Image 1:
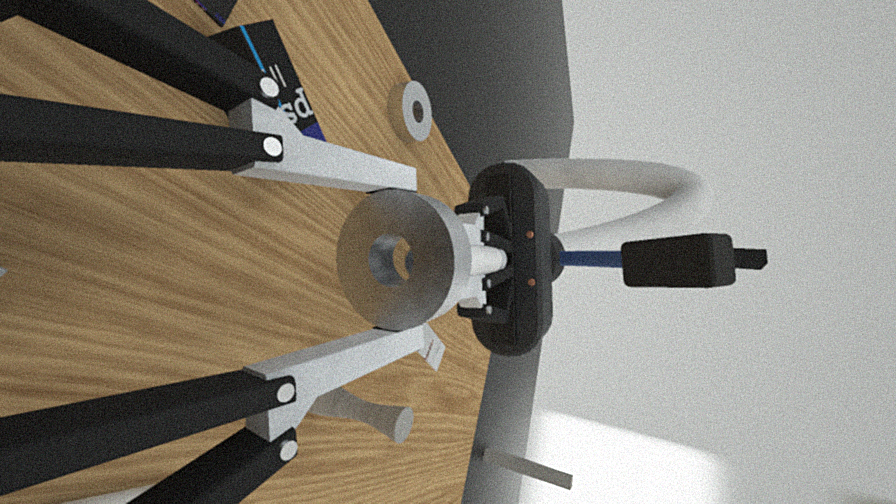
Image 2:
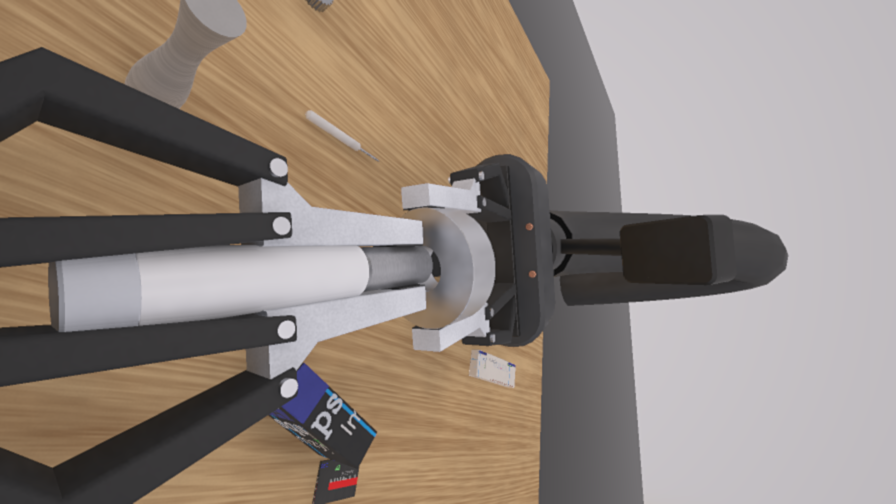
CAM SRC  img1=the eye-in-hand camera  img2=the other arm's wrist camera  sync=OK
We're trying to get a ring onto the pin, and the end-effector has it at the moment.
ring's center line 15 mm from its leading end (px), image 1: (392, 260)
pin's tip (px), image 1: (417, 262)

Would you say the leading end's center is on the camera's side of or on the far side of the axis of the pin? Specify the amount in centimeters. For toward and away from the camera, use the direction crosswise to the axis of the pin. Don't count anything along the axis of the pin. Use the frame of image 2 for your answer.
far side, 0.1 cm

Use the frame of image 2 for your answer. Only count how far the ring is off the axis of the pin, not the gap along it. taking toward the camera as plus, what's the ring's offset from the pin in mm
-1 mm

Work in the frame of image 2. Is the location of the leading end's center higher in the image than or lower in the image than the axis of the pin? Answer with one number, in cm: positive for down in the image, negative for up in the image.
0.2

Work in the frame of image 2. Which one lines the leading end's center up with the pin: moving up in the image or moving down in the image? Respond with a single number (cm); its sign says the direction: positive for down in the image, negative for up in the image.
-0.2
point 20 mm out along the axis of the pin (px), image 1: (388, 263)
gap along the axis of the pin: 0.2 cm
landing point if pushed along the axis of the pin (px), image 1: (415, 258)
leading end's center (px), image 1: (413, 258)
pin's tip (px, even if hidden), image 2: (421, 264)
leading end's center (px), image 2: (422, 268)
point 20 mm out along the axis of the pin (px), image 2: (449, 262)
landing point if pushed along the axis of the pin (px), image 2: (419, 269)
